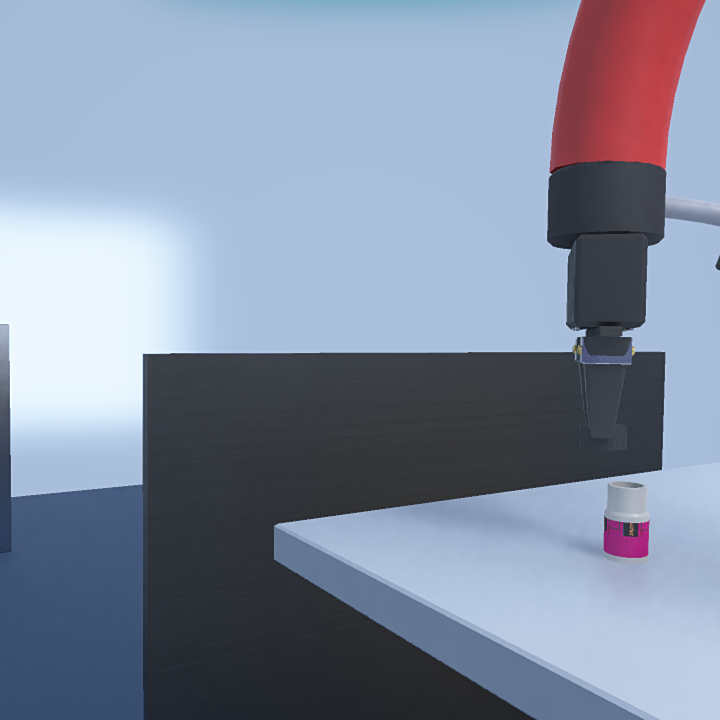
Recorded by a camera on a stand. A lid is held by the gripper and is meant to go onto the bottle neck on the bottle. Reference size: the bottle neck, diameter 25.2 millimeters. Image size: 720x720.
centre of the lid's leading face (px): [602, 446]
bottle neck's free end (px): [627, 484]
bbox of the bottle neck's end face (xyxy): [608, 481, 646, 488]
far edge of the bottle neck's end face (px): [627, 481]
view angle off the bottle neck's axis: 79 deg
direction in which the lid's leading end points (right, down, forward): [0.00, 1.00, 0.06]
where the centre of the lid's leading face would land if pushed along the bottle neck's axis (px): [601, 483]
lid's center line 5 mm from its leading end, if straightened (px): [602, 439]

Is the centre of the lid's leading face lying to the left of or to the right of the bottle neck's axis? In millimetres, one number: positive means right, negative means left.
-16.4

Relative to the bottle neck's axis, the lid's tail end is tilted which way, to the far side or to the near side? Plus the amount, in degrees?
1 deg to the near side
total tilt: 1 deg
